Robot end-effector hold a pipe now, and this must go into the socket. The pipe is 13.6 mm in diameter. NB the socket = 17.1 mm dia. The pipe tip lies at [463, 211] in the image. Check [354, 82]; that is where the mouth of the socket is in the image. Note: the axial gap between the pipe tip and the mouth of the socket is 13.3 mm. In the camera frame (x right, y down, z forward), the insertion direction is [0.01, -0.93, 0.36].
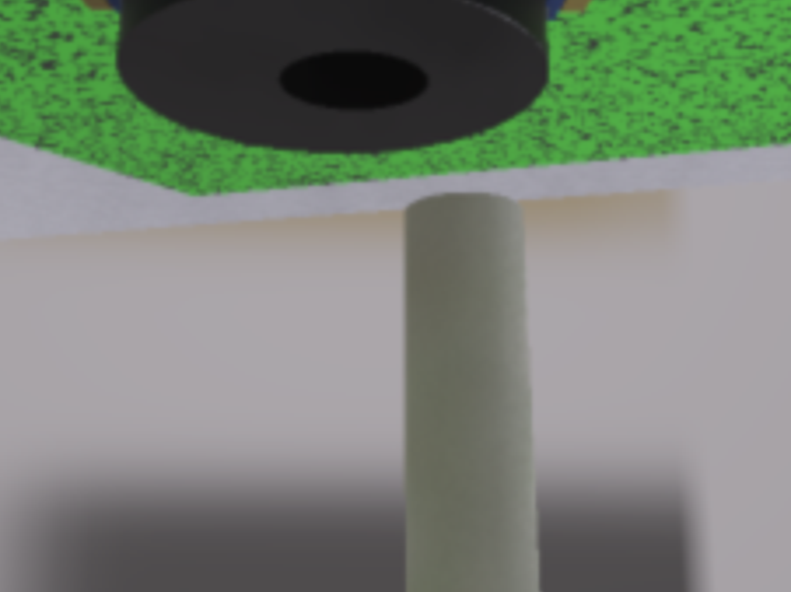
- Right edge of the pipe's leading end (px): [523, 211]
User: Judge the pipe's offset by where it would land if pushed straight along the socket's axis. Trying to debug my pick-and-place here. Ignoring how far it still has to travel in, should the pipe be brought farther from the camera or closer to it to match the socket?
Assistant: Closer
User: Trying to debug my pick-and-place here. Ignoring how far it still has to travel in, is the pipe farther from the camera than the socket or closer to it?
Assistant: Farther
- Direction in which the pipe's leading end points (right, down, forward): [0.01, -0.92, 0.38]
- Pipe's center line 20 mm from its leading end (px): [467, 387]
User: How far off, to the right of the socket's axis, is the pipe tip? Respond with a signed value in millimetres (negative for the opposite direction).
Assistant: 12.5
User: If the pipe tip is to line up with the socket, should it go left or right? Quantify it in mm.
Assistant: Left, 12.5 mm
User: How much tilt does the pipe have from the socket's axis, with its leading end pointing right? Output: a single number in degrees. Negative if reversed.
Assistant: 0
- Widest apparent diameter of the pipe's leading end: 118 px
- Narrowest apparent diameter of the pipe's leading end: 37 px
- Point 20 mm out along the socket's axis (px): [351, 252]
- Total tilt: 1 deg
